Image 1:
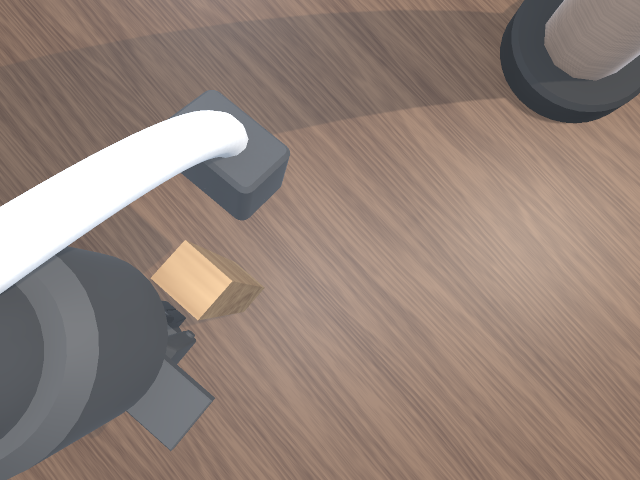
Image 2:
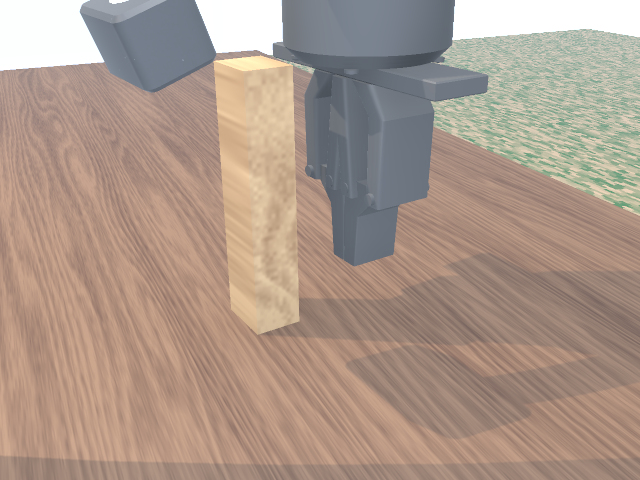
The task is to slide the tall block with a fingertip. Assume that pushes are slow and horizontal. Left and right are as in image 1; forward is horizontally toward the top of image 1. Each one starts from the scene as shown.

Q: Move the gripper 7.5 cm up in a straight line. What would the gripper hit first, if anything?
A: Nothing

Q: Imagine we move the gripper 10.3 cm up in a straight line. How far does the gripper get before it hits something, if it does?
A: All the way

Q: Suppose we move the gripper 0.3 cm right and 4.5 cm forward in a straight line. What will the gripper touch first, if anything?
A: The tall block

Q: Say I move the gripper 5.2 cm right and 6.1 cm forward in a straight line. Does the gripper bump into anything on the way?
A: Yes.
